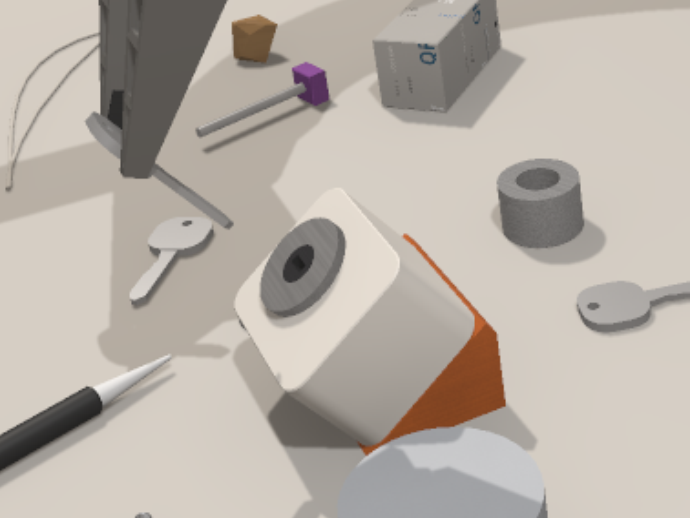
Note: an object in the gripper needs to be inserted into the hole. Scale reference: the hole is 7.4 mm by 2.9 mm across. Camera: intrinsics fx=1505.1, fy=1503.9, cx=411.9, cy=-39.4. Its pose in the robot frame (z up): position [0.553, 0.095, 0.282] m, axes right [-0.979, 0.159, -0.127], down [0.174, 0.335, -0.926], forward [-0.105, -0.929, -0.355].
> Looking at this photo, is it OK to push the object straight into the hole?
Not yet. Swing the object's rear end 2° closer to the camera, pivoting on its tip. Shift the object 0.0028 m up in the image and 0.0010 m closer to the camera. Then guide it straight in.
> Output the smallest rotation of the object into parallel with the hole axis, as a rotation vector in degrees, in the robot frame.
[-2, -1, 1]
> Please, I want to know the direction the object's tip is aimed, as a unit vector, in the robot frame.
[-0.59, -0.11, -0.80]
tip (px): [230, 225]
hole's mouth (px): [298, 263]
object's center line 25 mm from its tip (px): [167, 178]
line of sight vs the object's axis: 62°
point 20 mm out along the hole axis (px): [251, 229]
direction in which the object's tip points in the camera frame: [0.66, 0.61, 0.45]
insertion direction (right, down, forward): [0.64, 0.60, 0.48]
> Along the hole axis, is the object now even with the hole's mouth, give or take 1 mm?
no
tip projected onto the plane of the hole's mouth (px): [291, 270]
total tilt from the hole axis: 2°
